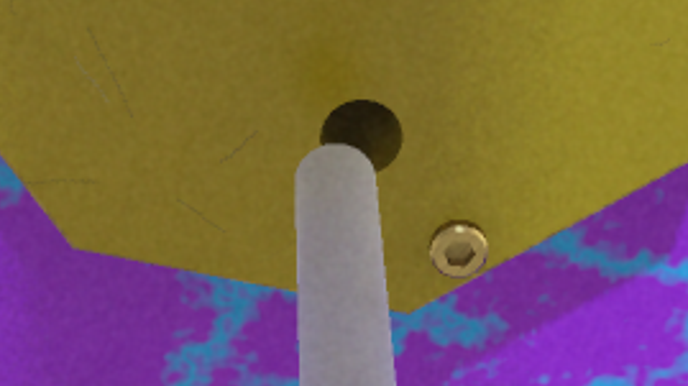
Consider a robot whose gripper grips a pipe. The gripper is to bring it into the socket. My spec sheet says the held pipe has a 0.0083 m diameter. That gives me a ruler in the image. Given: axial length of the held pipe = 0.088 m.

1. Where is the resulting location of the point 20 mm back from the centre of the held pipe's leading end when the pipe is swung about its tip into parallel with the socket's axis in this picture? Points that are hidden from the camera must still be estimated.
(340, 273)
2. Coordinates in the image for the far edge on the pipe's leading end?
(338, 217)
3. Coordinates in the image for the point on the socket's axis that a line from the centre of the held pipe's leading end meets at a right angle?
(366, 191)
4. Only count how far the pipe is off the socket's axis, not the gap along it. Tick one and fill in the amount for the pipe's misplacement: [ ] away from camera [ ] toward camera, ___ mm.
Toward camera, 1 mm
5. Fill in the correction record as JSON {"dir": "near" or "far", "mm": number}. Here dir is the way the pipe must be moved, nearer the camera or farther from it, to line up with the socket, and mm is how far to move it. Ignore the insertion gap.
{"dir": "far", "mm": 1}
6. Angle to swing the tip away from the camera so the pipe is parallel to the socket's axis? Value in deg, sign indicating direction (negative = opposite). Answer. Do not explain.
0
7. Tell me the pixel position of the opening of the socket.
(361, 138)
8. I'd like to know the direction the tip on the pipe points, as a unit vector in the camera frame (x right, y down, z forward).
[-0.01, -0.57, 0.82]
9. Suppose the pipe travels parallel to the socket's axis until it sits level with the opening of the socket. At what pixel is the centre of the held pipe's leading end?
(332, 128)
